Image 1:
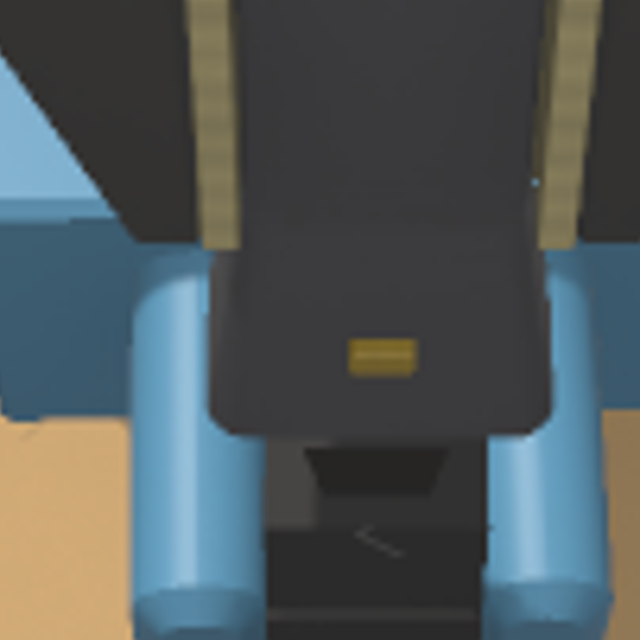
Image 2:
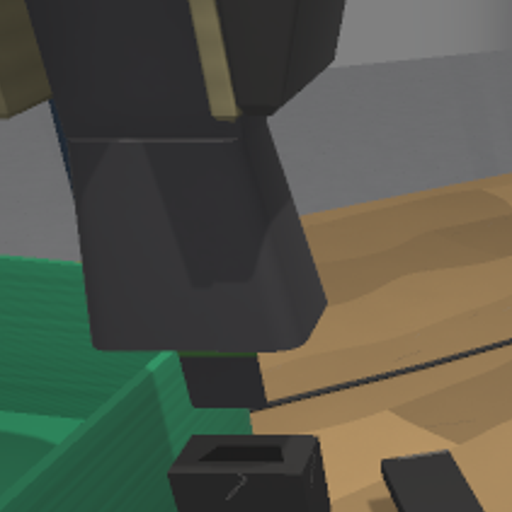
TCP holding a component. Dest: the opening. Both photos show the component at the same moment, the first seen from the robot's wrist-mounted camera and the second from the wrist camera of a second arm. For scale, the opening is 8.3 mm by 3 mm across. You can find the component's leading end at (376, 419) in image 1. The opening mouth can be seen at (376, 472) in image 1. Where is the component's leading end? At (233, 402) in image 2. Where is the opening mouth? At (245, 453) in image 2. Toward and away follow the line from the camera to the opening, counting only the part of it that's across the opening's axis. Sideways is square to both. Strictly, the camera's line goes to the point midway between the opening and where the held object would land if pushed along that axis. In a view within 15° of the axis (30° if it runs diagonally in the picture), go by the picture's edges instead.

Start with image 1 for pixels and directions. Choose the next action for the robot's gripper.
It's lined up and straight, so push it straight in.
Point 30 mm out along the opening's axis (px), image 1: (384, 147)
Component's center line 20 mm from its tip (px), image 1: (383, 202)
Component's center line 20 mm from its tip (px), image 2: (182, 182)
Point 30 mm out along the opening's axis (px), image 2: (169, 123)
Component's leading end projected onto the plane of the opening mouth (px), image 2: (245, 453)
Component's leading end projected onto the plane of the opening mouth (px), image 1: (375, 472)
